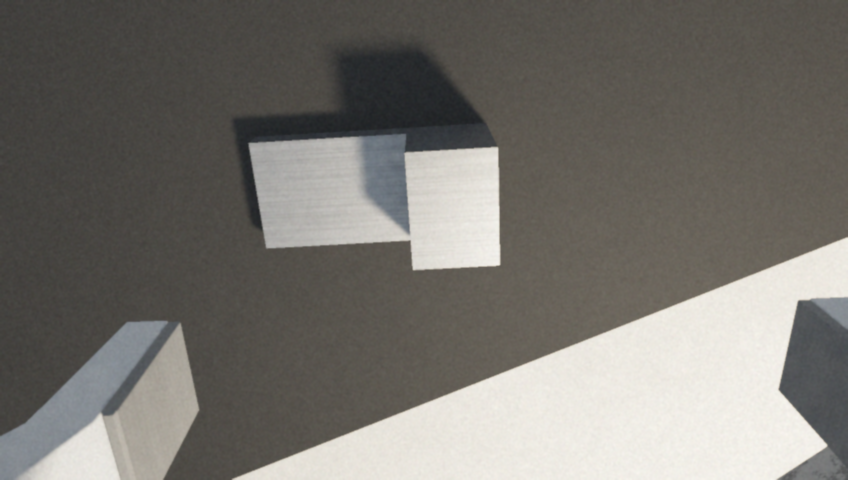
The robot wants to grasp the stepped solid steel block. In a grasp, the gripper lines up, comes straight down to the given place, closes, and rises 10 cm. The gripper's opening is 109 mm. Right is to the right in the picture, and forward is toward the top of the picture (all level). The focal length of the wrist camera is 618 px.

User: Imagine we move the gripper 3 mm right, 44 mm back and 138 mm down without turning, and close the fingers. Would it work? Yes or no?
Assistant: No

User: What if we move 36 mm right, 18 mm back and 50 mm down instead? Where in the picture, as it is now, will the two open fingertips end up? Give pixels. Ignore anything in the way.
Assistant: (395, 315) and (801, 301)

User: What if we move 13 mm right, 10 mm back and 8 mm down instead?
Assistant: (277, 387) and (819, 368)
